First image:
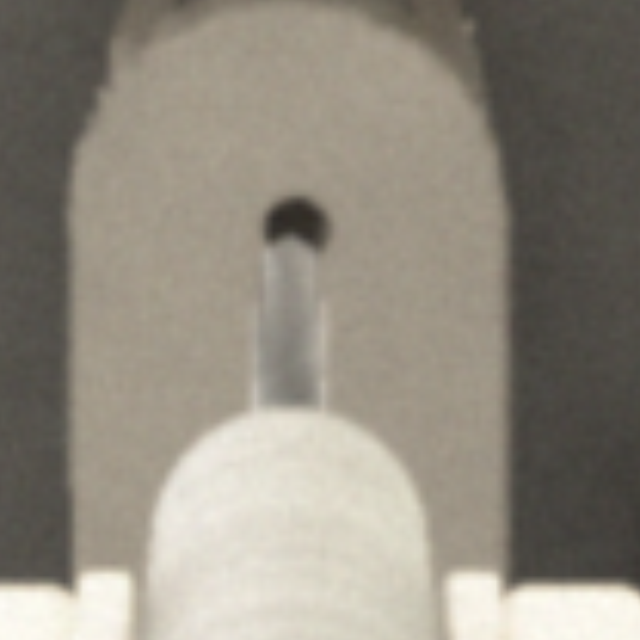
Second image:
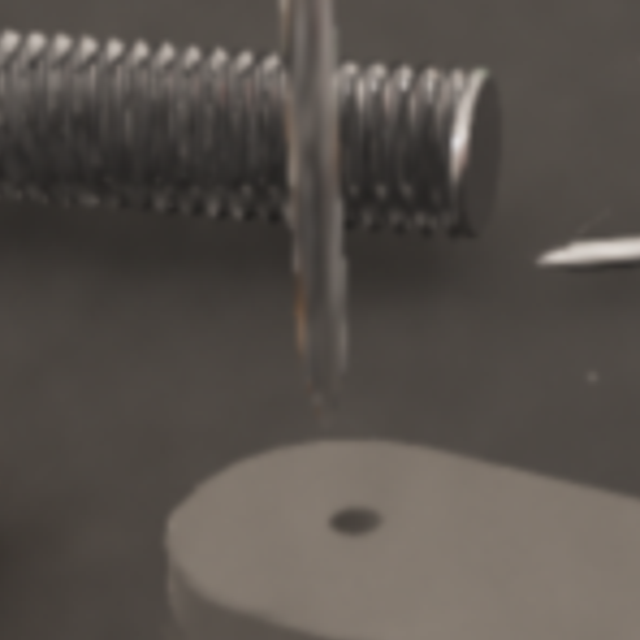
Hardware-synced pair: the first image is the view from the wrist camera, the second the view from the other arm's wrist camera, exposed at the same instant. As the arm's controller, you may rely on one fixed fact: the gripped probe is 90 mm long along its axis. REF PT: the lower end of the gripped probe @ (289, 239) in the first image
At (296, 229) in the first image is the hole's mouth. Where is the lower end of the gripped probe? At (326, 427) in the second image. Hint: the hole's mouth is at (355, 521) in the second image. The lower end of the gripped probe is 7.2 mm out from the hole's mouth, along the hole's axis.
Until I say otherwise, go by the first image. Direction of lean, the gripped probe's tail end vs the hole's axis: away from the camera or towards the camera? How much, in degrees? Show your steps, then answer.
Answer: Tip at (289, 239)
30 mm back along its center line: (289, 490)
If it were straight, that would be at (267, 488)
The difference has a component of 0.1 px away from the camera
At about 24.49 px/mm, that's 0.1 / 24.49 = 0.0 mm
Its tail end leans asin(0.0 / 30) = 0° that way
=> 0°

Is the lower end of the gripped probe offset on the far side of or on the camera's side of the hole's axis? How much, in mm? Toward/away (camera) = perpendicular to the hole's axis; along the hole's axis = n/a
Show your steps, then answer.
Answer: The first image: tip at (289, 239), hole at (296, 229)
The second image: tip at (326, 427), hole at (355, 521)
Let g be the gap along the axis, d the offset away from the first image's camera, and s the offset to the right in the first image
s ≈ -0.3 mm
In the first image it looks 0.5 mm out along the axis: 0.32 g + 0.95 d = 0.5
In the second image it looks 6.6 mm out along the axis: 0.86 g - 0.31 d + 0.41 s = 6.6
Solving: g = 7.1 mm, d = -1.9 mm
=> 1.9 mm to the camera's side

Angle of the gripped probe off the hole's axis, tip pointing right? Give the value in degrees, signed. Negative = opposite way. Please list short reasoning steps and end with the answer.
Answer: Tip at (289, 239)
30 mm back along its center line: (289, 490)
If it were straight, that would be at (267, 488)
The difference has a component of 22.1 px right
At about 24.99 px/mm, that's 22.1 / 24.99 = 0.9 mm
Its tail end leans asin(0.9 / 30) = 2° that way, so its tip points left
=> -2
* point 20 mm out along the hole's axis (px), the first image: (285, 368)
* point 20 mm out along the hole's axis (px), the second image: (340, 260)
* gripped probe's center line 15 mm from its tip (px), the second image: (317, 223)
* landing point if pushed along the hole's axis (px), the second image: (331, 516)
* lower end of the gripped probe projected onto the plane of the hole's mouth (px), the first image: (293, 197)
